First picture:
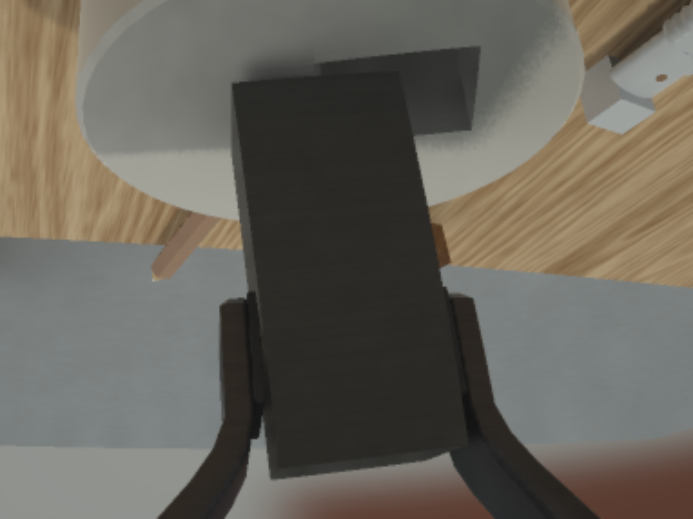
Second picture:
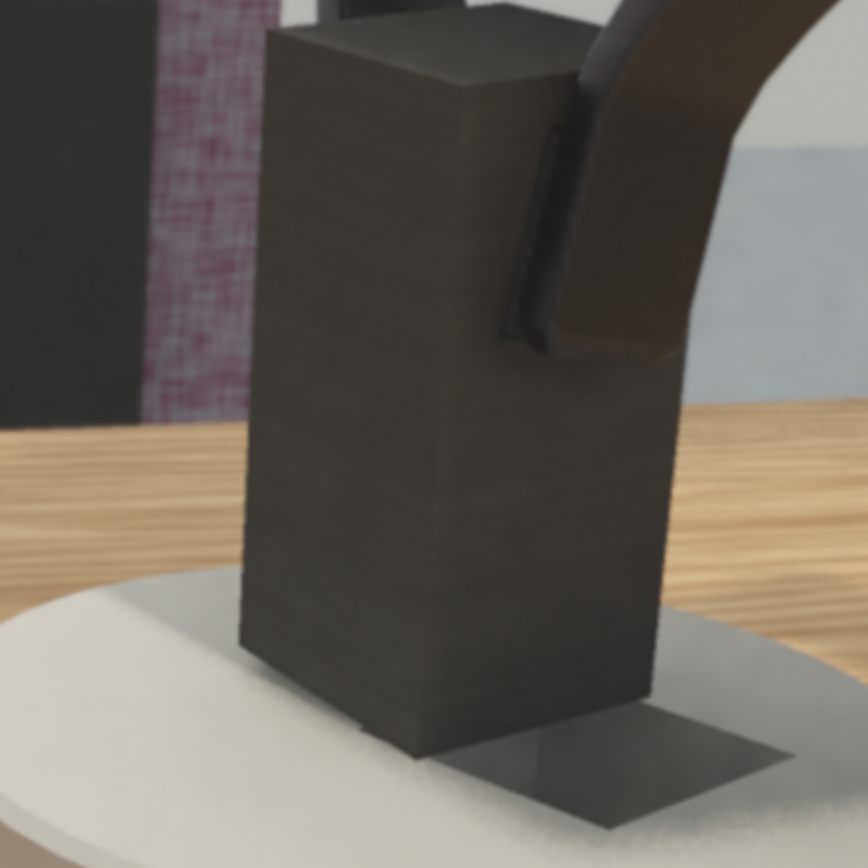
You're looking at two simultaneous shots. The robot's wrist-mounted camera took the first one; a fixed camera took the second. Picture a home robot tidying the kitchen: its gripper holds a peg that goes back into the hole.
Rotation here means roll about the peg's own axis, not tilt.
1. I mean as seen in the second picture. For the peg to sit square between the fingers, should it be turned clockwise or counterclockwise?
Clockwise
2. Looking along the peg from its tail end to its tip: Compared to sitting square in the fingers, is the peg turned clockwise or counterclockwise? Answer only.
Counterclockwise
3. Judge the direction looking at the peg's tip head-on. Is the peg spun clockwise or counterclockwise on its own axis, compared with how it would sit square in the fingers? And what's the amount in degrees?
Clockwise, 2°
